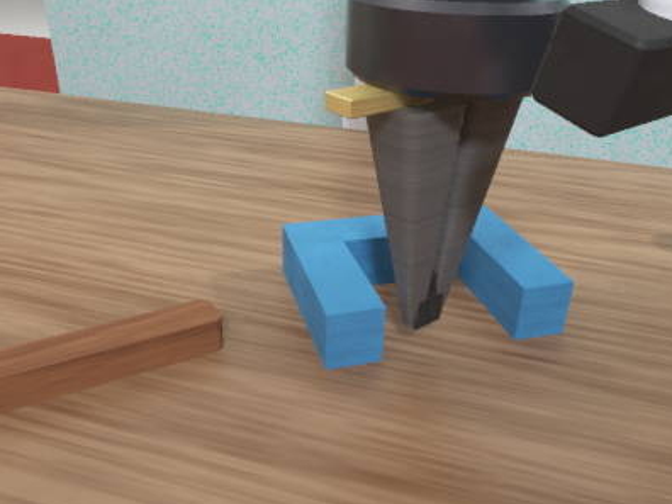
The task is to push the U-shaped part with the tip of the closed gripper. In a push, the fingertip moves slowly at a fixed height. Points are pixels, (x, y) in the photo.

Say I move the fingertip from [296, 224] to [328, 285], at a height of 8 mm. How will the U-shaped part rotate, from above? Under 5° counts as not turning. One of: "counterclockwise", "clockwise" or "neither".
counterclockwise
